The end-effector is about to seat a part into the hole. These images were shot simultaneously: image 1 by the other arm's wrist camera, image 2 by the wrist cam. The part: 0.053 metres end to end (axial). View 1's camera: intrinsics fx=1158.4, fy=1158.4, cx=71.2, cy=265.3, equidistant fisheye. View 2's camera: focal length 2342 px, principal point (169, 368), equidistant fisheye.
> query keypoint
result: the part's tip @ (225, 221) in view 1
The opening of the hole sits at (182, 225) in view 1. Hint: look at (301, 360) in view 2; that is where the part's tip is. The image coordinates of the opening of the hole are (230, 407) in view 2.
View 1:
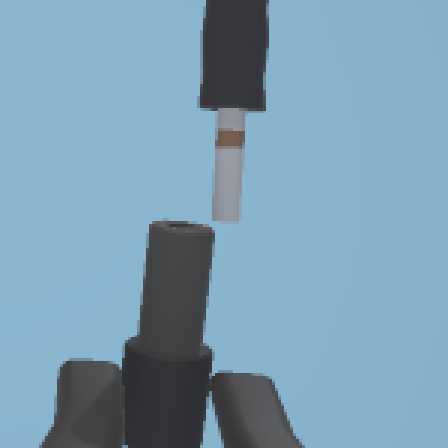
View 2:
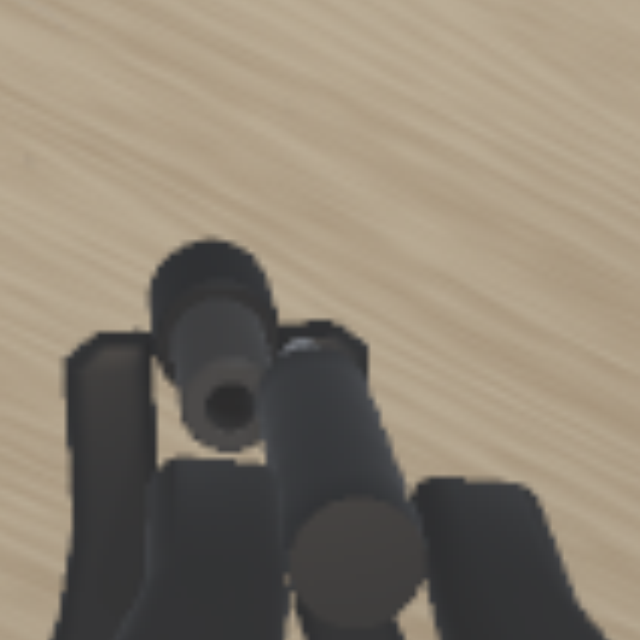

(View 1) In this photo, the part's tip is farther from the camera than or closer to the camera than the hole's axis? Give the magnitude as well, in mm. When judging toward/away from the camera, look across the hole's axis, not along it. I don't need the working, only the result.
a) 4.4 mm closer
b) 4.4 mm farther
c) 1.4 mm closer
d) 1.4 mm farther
b
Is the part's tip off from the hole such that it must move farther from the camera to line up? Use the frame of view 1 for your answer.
No
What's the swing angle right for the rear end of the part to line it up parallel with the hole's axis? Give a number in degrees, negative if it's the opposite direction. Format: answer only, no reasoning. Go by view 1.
3
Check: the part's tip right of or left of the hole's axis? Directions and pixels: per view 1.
Right
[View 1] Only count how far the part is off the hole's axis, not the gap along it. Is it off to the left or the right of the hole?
right
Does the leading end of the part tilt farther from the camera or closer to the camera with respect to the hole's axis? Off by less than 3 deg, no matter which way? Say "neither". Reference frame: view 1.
Closer
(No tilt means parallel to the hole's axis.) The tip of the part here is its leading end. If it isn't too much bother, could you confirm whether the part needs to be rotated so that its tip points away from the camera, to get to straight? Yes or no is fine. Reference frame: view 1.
Yes
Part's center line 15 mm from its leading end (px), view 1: (232, 101)
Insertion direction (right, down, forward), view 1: [-0.09, 0.98, 0.20]
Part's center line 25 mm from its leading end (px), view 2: (323, 440)
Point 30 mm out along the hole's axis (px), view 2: (262, 569)
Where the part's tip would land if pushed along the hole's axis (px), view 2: (300, 358)
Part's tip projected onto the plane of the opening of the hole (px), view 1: (225, 224)
